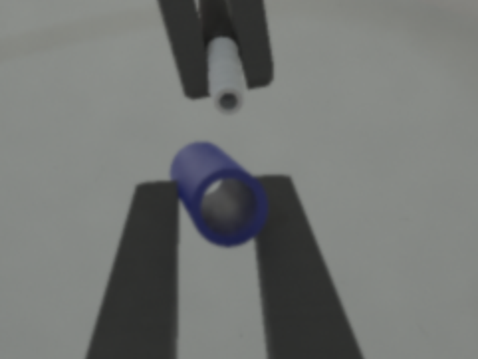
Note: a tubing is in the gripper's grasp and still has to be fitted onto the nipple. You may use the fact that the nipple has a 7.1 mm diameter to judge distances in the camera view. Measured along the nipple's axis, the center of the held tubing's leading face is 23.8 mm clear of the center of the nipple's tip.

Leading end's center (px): (200, 172)
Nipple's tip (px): (228, 101)
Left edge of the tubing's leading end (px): (169, 175)
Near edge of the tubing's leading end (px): (196, 141)
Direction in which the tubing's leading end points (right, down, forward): [-0.16, 0.07, 0.98]
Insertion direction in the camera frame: [-0.05, -0.25, 0.97]
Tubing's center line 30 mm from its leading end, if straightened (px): (204, 279)
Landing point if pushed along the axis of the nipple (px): (198, 114)
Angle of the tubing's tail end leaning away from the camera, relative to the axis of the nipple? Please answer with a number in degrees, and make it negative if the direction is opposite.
-17.8
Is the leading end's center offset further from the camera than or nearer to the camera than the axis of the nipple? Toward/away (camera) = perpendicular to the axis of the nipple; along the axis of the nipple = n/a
Further
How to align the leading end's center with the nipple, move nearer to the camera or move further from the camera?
Nearer
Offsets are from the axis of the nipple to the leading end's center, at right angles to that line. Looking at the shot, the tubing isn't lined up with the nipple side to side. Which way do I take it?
Right
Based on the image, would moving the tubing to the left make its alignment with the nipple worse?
Yes
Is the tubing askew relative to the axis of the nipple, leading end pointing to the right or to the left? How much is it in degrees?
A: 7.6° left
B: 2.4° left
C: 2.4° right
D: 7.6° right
A
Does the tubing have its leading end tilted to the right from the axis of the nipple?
No
